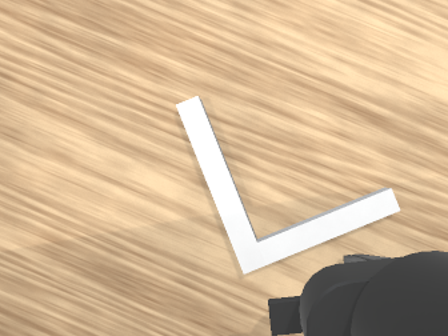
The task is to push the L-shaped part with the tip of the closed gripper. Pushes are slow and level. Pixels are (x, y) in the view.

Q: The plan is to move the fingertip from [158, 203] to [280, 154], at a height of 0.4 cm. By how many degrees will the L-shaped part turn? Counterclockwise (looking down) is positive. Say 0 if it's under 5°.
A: -35
